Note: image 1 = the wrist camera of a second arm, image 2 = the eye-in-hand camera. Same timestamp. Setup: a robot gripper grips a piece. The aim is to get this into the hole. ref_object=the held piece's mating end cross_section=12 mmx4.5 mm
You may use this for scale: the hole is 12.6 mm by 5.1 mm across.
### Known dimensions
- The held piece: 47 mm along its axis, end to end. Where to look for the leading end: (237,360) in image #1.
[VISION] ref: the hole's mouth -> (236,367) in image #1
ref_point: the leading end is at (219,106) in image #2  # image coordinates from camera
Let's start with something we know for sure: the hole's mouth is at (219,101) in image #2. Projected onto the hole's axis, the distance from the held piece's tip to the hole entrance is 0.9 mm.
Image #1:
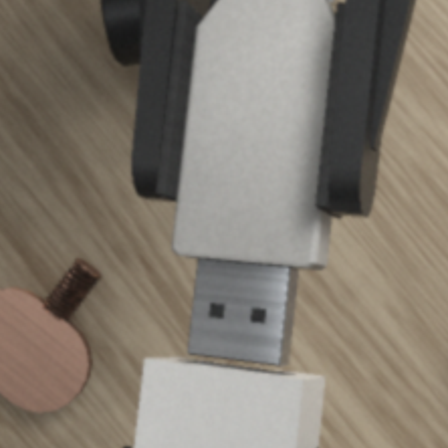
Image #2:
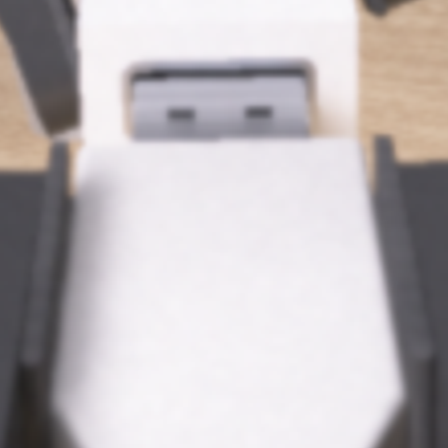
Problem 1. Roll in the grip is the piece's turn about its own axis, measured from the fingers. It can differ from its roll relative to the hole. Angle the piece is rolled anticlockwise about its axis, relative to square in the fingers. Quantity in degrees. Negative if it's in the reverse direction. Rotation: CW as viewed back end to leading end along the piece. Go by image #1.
0.0
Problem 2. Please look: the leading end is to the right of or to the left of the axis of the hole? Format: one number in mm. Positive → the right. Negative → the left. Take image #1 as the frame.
0.0
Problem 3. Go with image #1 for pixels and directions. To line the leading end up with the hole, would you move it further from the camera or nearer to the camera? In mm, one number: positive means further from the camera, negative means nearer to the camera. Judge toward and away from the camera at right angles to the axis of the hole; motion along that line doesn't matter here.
0.0
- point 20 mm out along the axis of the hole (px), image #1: (254,206)
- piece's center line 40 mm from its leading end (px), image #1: (272,41)
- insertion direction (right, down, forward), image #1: [-0.11, 0.99, -0.08]
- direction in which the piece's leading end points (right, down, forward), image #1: [-0.11, 0.99, -0.08]
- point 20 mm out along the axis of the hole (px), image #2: (223,242)
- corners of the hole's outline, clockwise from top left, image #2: (130,70), (307,66), (308,131), (133,135)
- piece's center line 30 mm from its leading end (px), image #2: (226,340)
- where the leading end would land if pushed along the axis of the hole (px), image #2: (219,101)
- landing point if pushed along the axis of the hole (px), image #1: (236,367)
